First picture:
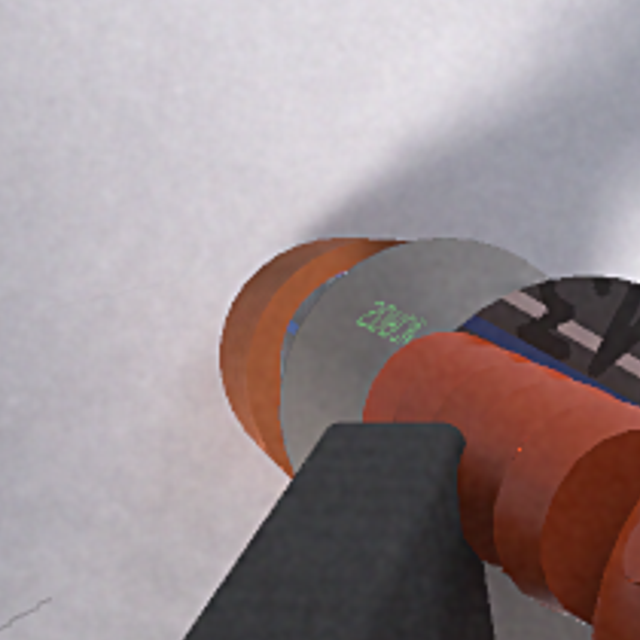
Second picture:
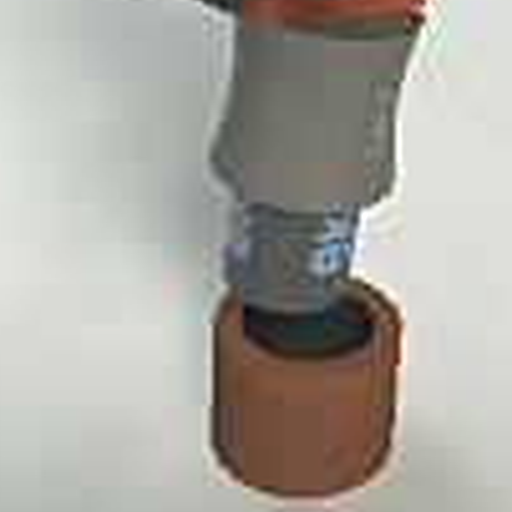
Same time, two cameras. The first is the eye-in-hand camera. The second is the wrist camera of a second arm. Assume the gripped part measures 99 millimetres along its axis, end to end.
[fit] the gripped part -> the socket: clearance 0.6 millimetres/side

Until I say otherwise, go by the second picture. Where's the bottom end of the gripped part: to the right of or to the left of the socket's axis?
left
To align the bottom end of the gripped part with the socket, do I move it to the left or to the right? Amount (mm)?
right, 5.1 mm
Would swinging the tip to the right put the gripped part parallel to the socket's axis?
yes
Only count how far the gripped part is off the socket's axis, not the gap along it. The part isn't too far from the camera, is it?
No, it isn't.
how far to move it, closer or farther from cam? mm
farther, 2.2 mm
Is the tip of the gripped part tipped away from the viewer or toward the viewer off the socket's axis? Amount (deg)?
toward, 0.9 degrees
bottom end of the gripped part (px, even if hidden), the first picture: (381, 365)
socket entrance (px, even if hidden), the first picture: (397, 383)
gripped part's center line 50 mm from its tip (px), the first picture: (549, 462)
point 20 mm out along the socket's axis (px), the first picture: (439, 401)
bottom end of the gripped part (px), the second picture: (284, 279)
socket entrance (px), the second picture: (308, 320)
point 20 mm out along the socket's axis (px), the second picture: (313, 232)
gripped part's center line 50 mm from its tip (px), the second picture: (322, 40)
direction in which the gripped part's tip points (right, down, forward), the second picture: [-0.17, 0.93, 0.34]
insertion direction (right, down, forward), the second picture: [-0.07, 0.93, 0.36]
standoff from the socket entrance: 10.7 mm
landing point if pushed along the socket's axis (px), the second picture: (281, 326)
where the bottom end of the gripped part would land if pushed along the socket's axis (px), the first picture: (361, 357)
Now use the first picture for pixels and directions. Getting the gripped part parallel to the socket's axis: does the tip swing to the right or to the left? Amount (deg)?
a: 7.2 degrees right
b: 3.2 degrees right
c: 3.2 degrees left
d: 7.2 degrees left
b
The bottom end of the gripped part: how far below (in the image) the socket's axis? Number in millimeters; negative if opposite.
-3.6
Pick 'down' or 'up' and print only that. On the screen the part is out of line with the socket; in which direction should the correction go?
down
